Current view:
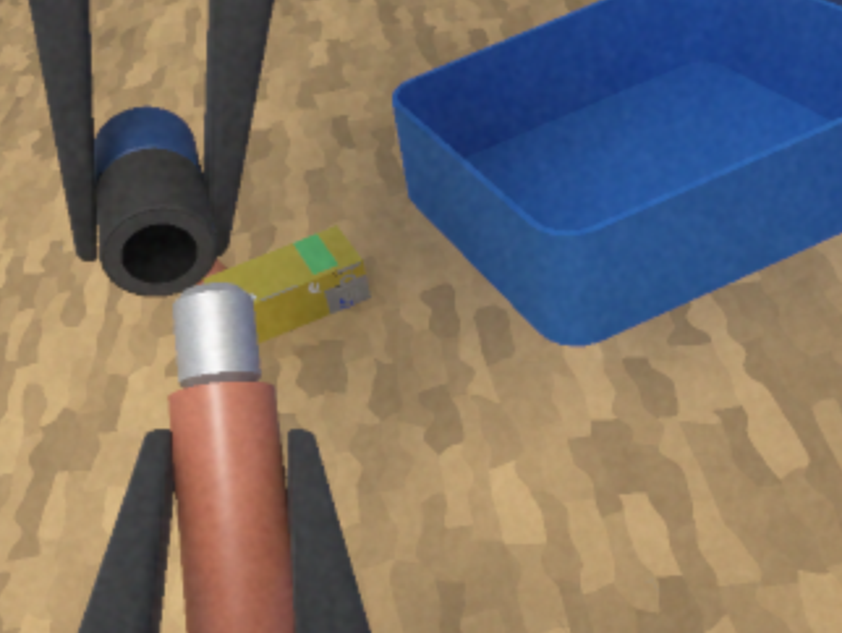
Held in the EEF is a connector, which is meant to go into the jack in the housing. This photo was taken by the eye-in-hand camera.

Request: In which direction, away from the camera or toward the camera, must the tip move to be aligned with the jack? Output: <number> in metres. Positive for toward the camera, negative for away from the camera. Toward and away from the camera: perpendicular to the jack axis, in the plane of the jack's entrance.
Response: -0.0015
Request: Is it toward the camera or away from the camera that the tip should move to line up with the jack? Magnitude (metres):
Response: away, 0.0015 m
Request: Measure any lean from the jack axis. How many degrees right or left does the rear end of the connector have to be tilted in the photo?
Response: 5° right.
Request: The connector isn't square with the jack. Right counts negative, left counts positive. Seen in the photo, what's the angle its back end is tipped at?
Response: 5°
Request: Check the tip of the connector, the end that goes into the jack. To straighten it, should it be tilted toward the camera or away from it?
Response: Away from it
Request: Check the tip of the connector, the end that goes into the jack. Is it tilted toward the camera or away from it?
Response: Toward the camera
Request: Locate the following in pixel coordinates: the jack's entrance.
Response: (159, 254)
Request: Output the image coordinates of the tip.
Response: (211, 291)
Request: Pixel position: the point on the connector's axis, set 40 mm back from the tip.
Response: (242, 603)
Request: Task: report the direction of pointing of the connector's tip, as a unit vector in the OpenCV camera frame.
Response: [-0.09, -0.93, 0.35]
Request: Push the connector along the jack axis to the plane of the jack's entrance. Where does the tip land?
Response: (200, 239)
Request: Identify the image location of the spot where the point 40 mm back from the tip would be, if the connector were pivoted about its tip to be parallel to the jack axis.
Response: (262, 544)
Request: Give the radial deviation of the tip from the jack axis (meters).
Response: 0.0065 m
